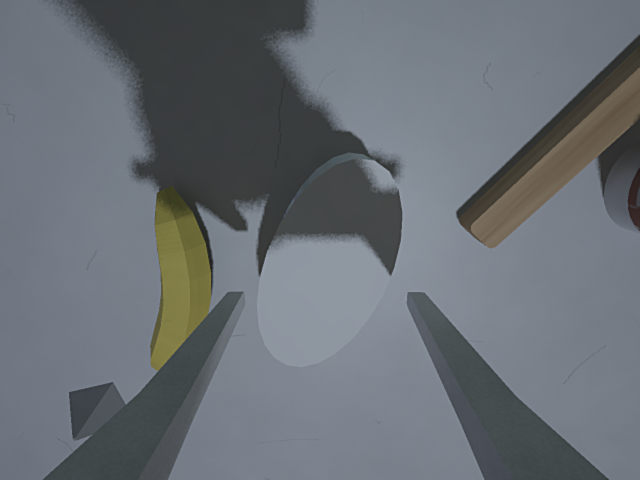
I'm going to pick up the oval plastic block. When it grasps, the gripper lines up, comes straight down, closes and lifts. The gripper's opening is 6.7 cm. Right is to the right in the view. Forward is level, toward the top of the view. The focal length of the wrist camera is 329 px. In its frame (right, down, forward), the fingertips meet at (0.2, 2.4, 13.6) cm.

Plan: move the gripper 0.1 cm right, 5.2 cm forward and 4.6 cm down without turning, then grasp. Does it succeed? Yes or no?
No

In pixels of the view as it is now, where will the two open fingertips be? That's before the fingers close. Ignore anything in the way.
(260, 161) and (394, 160)

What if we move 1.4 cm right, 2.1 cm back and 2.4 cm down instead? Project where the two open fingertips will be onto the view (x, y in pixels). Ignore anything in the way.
(286, 312) and (420, 313)

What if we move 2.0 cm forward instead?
(241, 253) and (411, 253)

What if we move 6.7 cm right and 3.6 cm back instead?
(400, 370) and (553, 371)

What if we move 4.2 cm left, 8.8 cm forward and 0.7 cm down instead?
(113, 65) and (301, 63)

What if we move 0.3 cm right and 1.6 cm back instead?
(253, 331) and (410, 332)

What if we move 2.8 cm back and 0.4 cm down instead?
(251, 348) and (400, 348)

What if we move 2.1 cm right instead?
(295, 297) and (458, 298)
